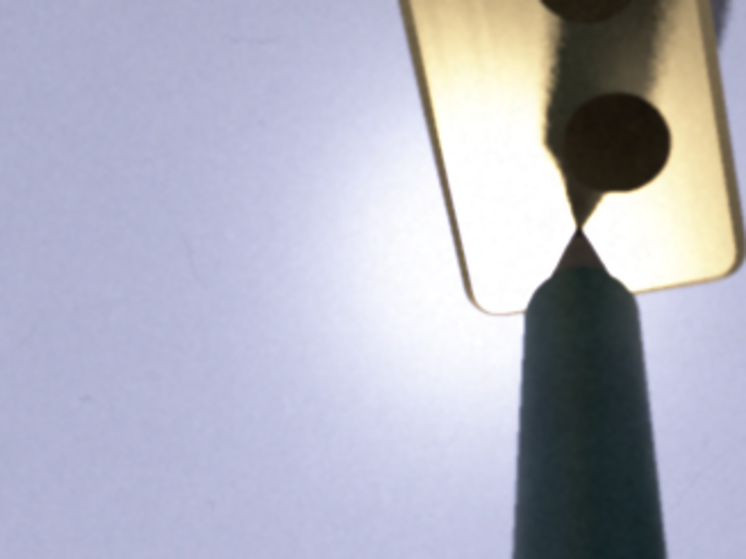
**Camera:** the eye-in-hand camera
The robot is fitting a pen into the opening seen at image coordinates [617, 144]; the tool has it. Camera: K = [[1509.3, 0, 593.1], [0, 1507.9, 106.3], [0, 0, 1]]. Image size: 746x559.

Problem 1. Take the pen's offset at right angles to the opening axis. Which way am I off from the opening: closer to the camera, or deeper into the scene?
Deeper into the scene.
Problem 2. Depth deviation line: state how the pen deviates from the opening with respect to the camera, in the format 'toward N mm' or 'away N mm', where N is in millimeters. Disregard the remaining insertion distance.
away 9.2 mm
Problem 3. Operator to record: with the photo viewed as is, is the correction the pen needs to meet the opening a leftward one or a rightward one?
Rightward
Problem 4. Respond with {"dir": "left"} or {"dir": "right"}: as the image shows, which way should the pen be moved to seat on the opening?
{"dir": "right"}
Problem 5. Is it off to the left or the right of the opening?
left
